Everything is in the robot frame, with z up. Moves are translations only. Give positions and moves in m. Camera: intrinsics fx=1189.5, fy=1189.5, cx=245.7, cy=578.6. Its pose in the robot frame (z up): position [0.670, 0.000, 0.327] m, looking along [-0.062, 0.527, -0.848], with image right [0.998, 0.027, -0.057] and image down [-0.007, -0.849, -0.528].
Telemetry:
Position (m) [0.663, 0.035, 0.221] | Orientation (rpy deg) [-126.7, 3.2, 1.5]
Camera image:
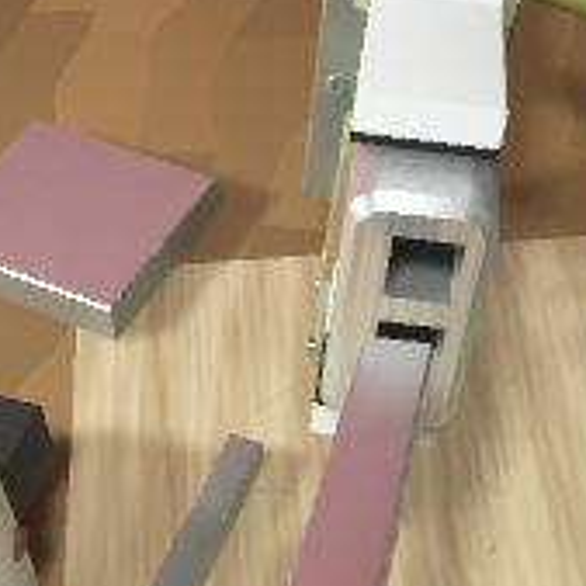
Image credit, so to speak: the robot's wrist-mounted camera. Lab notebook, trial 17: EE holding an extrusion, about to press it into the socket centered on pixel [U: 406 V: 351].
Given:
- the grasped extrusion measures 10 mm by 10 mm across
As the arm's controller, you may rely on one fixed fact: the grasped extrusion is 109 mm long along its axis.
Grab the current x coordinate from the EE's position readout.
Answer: 0.663 m

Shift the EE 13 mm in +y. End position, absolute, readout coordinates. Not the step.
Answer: [0.663, 0.048, 0.221]

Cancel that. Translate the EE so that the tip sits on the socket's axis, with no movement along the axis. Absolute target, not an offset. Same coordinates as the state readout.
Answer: [0.664, 0.033, 0.210]
